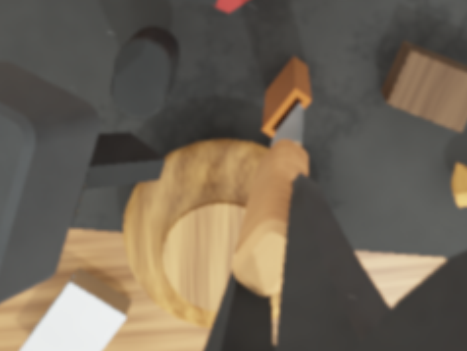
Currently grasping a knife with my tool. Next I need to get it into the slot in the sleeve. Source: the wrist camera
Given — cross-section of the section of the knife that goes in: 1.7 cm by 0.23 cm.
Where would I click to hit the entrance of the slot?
(286, 115)
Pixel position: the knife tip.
(288, 118)
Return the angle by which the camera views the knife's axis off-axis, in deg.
12.8
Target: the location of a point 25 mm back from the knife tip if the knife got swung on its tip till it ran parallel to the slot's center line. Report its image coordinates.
(289, 140)
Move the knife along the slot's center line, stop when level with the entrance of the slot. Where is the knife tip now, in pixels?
(288, 109)
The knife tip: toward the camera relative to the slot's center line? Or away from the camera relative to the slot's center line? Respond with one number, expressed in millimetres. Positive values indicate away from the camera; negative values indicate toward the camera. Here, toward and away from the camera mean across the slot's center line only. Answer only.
-2.7
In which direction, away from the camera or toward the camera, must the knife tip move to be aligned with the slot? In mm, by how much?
2.7 mm away
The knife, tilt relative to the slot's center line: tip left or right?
right
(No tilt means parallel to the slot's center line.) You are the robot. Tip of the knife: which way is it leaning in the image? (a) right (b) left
a
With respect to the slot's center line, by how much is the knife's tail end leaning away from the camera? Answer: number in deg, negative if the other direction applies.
-6.0
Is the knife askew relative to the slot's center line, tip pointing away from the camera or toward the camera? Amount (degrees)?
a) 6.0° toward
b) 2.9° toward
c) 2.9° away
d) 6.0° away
d
